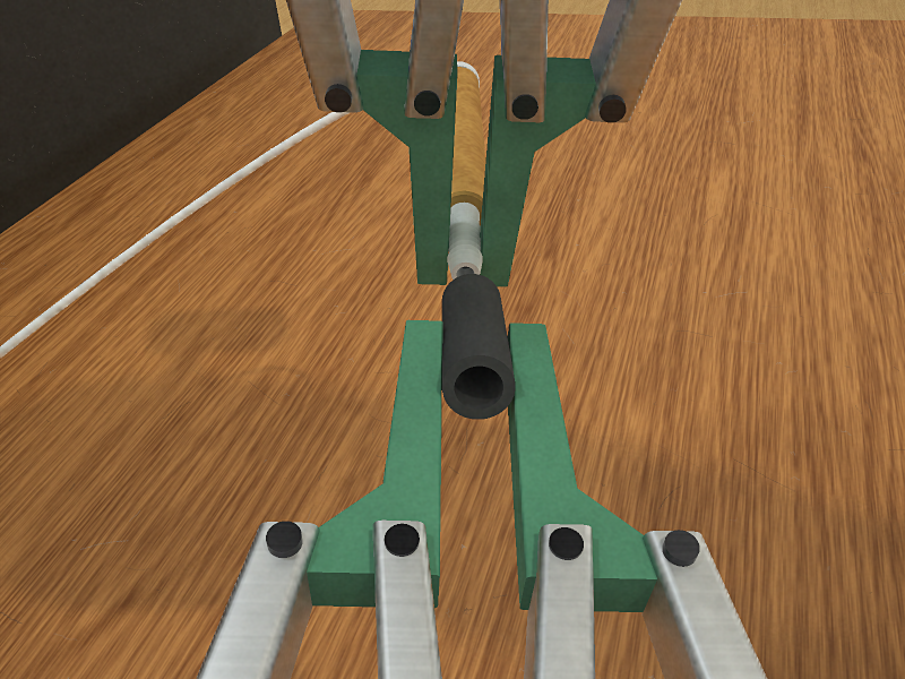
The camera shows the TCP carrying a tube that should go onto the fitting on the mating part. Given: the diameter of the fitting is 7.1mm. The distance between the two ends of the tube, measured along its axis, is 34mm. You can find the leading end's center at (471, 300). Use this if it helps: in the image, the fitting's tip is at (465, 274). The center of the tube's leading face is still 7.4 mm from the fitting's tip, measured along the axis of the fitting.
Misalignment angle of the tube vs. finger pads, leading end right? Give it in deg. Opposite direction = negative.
0
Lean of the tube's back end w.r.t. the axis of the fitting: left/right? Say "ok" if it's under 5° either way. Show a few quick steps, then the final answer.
Leading end at (471, 300)
30 mm back along its center line: (477, 375)
If it were straight, that would be at (475, 405)
The difference has a component of 2.9 px right
At about 6.31 px/mm, that's 2.9 / 6.31 = 0.5 mm
Its back end leans asin(0.5 / 30) = 1° that way, so its leading end points left
Final answer: ok
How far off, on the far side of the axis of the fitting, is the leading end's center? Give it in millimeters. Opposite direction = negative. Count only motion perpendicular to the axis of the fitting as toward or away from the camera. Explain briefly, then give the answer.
Leading end at (471, 300), fitting at (465, 274)
Gap along the axis ≈ 7.4 mm
Pushed straight on, it lands at (470, 279)
Its miss has a component of 5.4 px farther from the camera
Scale that way ≈ 4.33 px/mm
Offset = 5.4 / 4.33 = 1.2 mm
Final answer: 1.2
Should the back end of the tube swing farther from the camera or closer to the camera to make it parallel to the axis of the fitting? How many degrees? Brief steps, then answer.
Leading end at (471, 300)
30 mm back along its center line: (477, 375)
If it were straight, that would be at (475, 405)
The difference has a component of 27.7 px closer to the camera
At about 4.84 px/mm, that's 27.7 / 4.84 = 5.7 mm
Its back end leans asin(5.7 / 30) = 11° that way, so its leading end points farther from the camera
Final answer: Farther, 11°
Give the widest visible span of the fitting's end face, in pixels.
28 px
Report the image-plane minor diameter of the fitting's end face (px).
24 px
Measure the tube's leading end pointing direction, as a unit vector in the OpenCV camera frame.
[-0.01, -0.43, 0.90]
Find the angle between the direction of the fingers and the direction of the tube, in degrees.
20°
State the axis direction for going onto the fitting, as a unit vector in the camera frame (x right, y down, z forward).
[-0.01, -0.60, 0.80]
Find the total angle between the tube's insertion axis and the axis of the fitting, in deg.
11°
